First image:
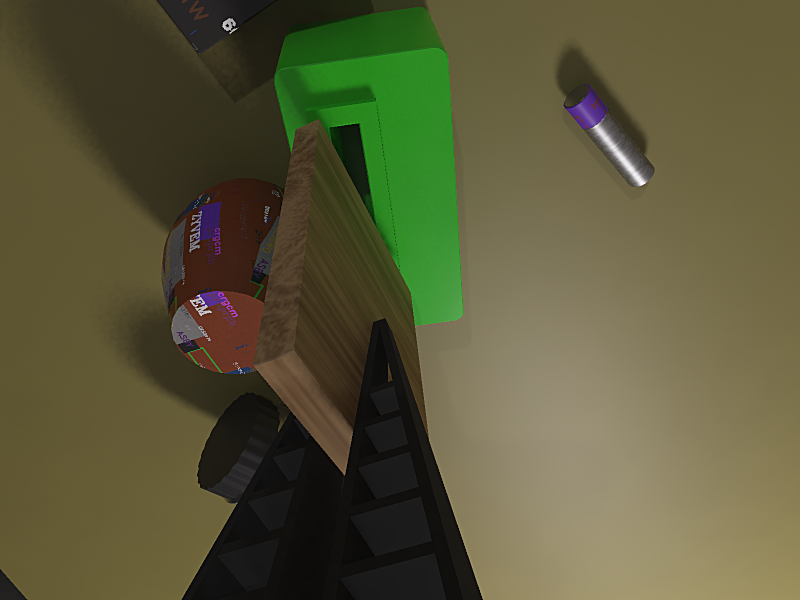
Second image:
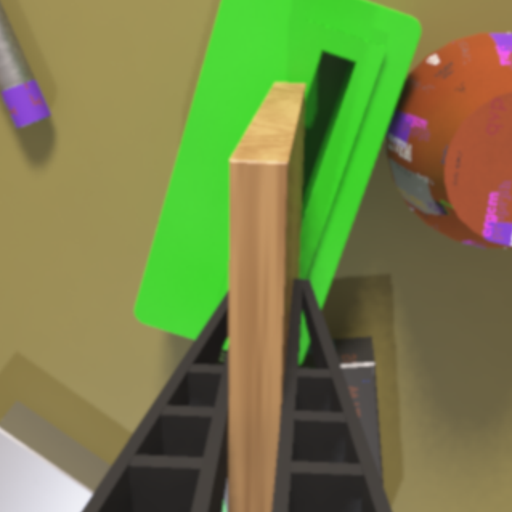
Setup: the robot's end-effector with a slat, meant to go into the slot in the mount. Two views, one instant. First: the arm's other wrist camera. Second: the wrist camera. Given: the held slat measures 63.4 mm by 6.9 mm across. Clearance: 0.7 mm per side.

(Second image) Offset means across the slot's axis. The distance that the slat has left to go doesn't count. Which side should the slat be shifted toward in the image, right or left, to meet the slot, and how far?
Right, 2.1 mm

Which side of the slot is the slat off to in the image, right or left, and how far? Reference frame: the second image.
Left, 2.1 mm

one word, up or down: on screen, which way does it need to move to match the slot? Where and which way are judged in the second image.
up

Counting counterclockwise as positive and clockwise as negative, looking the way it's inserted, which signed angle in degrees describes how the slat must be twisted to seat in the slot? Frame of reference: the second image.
-16°
